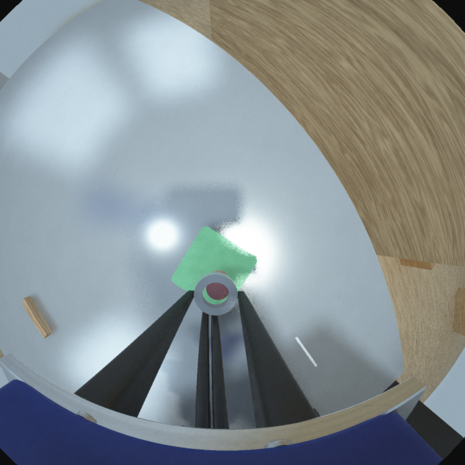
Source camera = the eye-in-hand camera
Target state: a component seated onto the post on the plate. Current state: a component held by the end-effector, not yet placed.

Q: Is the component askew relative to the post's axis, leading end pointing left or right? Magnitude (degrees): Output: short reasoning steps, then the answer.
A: Leading end at (215, 292)
10 mm back along its center line: (215, 296)
If it were straight, that would be at (215, 296)
The difference has a component of 0.8 px right
At about 1.39 px/mm, that's 0.8 / 1.39 = 0.6 mm
Its rear end leans asin(0.6 / 10) = 3° that way, so its leading end points left
Answer: Left, 3°
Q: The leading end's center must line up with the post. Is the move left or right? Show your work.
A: Leading end at (215, 292), post at (217, 289)
Gap along the axis ≈ 6.0 mm
Pushed straight on, it lands at (216, 290)
Its miss has a component of 1.7 px left
Scale that way ≈ 1.25 px/mm
Offset = 1.7 / 1.25 = 1.4 mm
Answer: Right
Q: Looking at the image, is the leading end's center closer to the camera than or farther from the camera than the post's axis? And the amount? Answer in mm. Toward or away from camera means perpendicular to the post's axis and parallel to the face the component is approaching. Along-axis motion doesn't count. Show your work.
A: Leading end at (215, 292), post at (217, 289)
Gap along the axis ≈ 6.0 mm
Pushed straight on, it lands at (216, 290)
Its miss has a component of 1.5 px farther from the camera
Scale that way ≈ 1.18 px/mm
Offset = 1.5 / 1.18 = 1.3 mm
Answer: Farther, 1.3 mm
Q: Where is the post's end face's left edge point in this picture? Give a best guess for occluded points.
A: (206, 287)
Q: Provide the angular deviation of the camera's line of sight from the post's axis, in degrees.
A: 16°
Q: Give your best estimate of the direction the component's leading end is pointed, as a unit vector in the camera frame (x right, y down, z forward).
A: [-0.08, -0.02, 1.00]
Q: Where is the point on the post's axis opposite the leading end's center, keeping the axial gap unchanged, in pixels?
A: (217, 291)
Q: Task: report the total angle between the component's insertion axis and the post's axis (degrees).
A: 4°
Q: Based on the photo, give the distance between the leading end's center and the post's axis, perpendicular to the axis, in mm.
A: 1.9 mm
